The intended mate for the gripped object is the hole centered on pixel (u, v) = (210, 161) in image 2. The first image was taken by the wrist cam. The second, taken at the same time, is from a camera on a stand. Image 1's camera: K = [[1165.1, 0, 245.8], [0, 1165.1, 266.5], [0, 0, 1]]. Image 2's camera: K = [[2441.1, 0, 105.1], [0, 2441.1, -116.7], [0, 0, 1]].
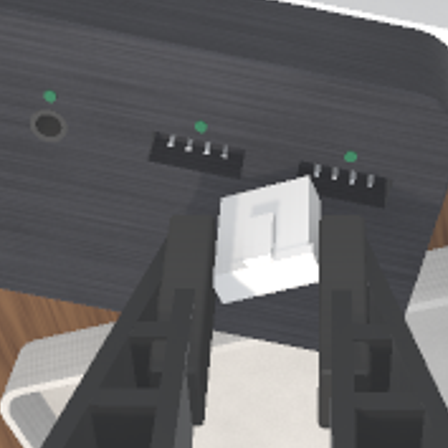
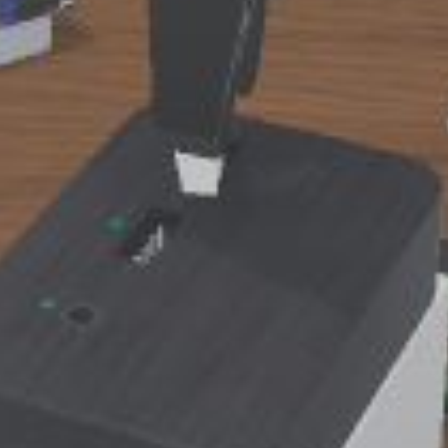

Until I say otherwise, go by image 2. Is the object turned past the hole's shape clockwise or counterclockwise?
counterclockwise

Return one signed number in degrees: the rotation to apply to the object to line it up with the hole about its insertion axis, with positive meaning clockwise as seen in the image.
30

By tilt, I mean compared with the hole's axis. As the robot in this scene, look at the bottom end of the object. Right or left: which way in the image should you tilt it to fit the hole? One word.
right

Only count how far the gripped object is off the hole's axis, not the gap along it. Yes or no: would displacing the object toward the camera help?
No

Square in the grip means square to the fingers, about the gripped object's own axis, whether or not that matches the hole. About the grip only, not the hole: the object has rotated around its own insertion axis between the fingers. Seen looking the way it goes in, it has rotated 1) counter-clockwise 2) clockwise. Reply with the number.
1

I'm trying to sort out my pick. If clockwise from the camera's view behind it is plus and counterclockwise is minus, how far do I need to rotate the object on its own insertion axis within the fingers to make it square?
19°

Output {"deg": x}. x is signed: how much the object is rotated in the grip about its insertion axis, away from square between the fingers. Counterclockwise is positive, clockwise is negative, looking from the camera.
{"deg": 19}

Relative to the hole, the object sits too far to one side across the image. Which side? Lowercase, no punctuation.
left

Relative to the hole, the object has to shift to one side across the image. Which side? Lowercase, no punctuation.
right

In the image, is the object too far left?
Yes
